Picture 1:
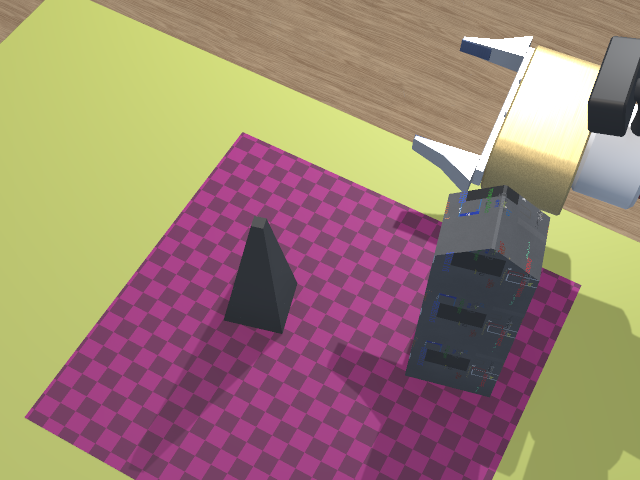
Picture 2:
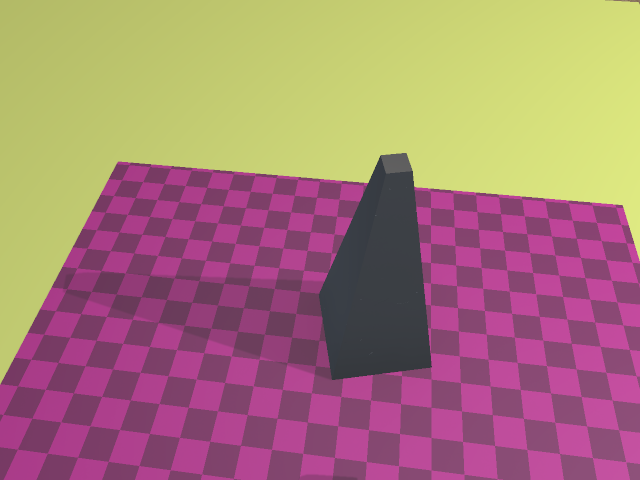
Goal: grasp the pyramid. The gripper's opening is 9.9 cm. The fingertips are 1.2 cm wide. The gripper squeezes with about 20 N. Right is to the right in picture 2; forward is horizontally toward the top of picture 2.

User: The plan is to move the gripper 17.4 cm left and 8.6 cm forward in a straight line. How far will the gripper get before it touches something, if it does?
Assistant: About 6.4 cm
